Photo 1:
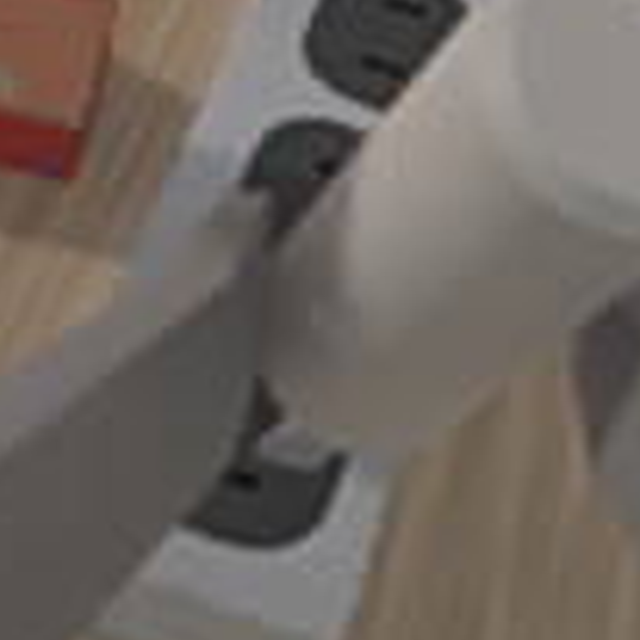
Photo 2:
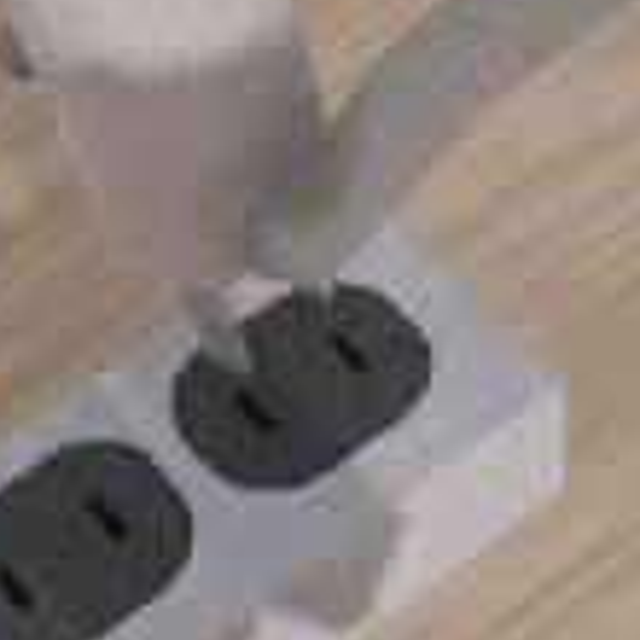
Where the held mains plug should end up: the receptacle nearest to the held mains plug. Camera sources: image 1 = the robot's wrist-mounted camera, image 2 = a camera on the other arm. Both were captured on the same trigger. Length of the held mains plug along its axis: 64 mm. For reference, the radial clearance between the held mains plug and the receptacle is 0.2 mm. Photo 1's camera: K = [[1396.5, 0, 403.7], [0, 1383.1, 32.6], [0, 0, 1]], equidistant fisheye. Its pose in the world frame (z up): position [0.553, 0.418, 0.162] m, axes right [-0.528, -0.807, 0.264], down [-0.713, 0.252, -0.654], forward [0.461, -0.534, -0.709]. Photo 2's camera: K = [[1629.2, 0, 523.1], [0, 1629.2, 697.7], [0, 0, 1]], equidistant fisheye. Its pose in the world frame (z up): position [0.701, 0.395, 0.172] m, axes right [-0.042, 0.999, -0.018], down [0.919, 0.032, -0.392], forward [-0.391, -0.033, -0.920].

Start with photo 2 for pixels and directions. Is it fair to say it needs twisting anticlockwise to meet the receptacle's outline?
No
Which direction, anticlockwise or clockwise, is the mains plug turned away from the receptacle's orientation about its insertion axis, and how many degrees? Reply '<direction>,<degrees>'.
anticlockwise,12.0
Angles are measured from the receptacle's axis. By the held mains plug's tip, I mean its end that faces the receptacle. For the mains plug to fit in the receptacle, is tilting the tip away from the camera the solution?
Yes
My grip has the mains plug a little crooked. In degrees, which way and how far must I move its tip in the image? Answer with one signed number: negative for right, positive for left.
4.5°
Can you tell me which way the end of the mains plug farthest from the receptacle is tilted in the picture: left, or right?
Left
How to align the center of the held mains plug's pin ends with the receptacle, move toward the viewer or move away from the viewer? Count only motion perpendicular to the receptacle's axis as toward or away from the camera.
toward
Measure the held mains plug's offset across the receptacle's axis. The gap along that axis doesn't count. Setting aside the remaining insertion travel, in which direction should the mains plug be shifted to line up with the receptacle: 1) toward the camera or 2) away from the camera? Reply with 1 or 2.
1
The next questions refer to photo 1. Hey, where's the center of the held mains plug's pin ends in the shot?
(290,405)
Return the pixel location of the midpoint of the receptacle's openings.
(248,427)
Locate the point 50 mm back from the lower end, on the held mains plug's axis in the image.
(526,176)
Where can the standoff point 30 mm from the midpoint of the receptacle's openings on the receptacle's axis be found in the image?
(303,293)
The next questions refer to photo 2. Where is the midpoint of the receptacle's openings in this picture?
(300,380)
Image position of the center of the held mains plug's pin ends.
(270,326)
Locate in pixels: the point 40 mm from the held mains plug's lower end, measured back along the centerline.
(163,31)
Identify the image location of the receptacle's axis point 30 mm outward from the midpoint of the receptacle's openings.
(259,208)
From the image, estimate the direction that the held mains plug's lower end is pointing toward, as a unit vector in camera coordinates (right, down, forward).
[0.14, 0.52, 0.84]
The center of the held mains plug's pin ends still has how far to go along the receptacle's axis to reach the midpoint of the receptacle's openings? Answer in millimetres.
7.5 mm
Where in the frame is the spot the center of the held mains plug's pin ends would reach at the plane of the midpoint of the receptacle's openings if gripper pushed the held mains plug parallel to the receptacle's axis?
(280,365)
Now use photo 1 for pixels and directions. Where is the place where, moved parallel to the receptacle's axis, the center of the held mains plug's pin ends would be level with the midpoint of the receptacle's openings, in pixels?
(277,434)
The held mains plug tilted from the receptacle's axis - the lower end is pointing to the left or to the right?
left
